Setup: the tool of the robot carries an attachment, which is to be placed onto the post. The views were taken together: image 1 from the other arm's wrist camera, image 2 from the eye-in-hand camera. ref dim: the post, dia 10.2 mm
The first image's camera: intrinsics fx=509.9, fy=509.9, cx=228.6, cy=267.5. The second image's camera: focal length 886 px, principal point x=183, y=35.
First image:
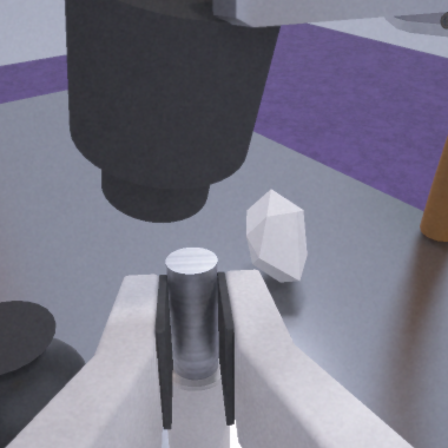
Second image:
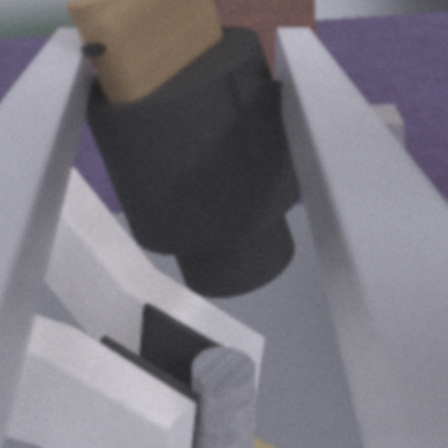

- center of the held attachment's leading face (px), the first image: x=155, y=188
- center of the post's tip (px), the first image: x=191, y=260
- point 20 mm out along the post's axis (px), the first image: x=187, y=162
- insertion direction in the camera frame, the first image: [0.00, 0.85, 0.53]
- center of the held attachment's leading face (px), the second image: x=239, y=262
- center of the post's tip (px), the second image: x=224, y=367
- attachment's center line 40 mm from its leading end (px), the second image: x=157, y=35
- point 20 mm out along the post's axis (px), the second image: x=226, y=259
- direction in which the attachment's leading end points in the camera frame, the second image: [0.32, 0.91, 0.28]
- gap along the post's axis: 16 mm
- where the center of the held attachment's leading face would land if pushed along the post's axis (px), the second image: x=237, y=345
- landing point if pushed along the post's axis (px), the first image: x=161, y=264

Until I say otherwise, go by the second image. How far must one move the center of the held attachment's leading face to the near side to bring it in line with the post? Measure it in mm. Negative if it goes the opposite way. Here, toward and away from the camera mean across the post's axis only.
6

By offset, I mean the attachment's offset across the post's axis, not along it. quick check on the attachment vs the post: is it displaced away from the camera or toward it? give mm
away from the camera, 6 mm

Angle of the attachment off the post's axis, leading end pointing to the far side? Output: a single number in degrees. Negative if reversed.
-1

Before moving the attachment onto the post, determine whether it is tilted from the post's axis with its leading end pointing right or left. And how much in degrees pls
right, 19°

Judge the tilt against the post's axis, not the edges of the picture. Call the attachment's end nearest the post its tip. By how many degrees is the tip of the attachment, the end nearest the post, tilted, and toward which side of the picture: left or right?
19° to the right

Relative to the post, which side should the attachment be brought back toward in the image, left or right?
Left

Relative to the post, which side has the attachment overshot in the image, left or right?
Right

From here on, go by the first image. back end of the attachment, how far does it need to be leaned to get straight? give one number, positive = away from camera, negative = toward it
+16°
